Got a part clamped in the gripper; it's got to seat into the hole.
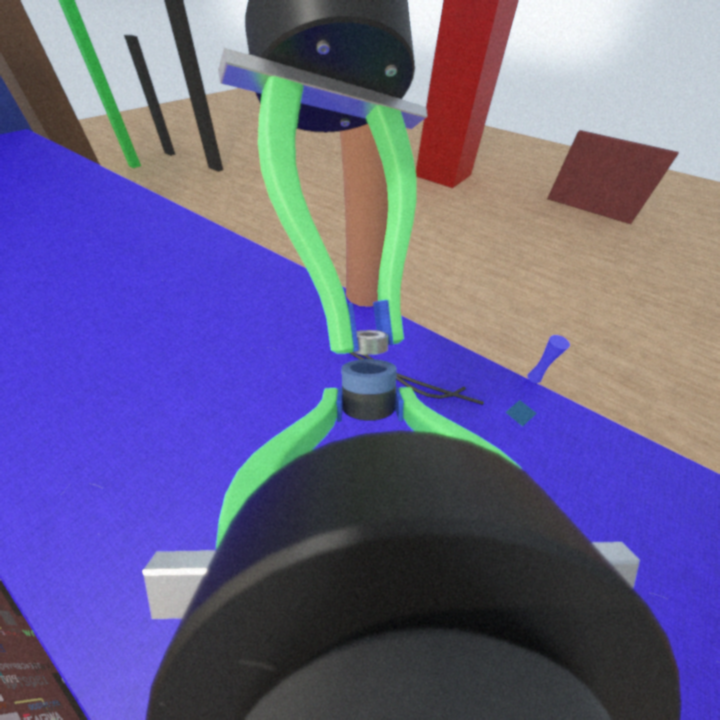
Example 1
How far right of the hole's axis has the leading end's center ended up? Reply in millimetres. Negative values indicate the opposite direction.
0
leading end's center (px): (369, 349)
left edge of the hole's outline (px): (350, 367)
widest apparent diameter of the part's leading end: 37 px
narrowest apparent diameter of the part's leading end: 10 px
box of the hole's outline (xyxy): [350, 361, 388, 374]
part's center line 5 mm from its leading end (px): (369, 339)
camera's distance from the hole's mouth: 17.9 cm
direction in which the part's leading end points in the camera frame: [0.00, 0.95, 0.31]
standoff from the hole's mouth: 10 mm
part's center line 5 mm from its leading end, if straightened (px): (369, 339)
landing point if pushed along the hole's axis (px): (369, 367)
